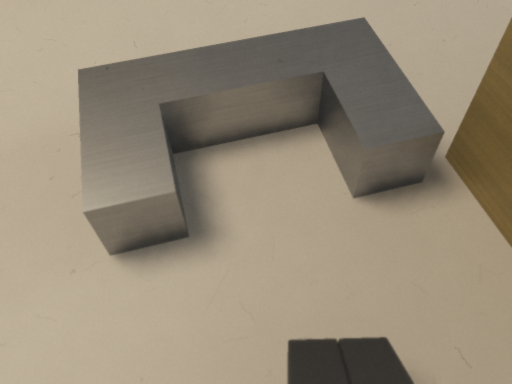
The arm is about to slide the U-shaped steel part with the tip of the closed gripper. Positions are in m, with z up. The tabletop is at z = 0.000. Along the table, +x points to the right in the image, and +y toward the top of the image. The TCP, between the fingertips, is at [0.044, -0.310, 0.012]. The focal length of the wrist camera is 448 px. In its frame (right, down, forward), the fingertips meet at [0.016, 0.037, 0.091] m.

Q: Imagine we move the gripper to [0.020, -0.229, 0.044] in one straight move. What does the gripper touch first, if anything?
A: Nothing

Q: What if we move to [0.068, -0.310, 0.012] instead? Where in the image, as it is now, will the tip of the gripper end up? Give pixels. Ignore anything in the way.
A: [457, 375]
